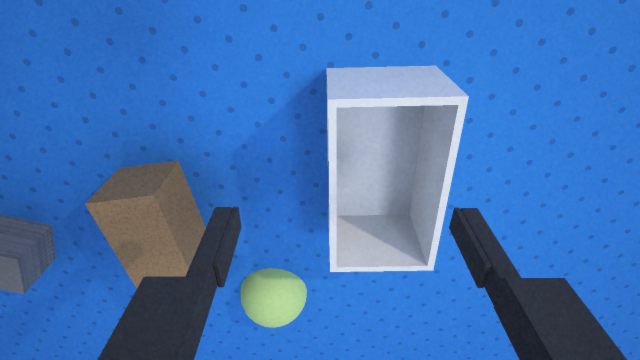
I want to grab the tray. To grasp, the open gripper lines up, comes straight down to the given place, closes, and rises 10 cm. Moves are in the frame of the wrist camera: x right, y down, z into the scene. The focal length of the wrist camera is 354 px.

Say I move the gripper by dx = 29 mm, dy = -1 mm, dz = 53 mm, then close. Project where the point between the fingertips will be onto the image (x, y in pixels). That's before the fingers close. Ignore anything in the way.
(393, 204)

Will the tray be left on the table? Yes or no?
Yes
